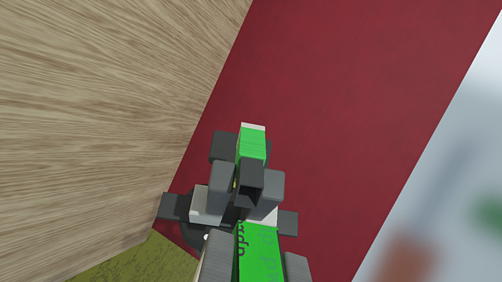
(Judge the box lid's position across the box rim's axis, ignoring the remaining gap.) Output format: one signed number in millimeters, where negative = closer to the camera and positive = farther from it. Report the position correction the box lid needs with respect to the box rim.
4.0
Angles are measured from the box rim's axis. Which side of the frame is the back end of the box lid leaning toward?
Right
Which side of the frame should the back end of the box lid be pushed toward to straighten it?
Left
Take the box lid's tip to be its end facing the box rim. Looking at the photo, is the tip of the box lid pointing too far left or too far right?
It's pointing too far left.
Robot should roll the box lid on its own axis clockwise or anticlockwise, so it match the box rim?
anticlockwise
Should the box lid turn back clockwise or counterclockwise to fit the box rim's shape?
counterclockwise
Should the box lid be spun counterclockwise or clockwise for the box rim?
Counterclockwise
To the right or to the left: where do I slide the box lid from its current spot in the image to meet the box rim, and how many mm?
To the left, 0.9 mm
